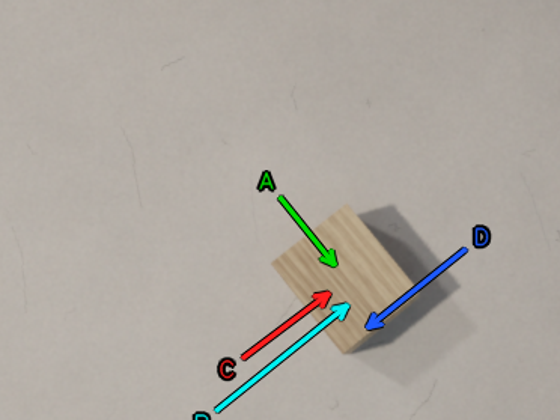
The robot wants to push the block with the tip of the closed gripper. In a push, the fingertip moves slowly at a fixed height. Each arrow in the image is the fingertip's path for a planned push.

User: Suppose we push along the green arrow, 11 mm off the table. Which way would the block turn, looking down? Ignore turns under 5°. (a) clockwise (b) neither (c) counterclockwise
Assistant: b

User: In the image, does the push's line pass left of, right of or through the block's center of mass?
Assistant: Through it

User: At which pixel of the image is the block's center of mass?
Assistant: (347, 281)

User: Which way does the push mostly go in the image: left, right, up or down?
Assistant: down
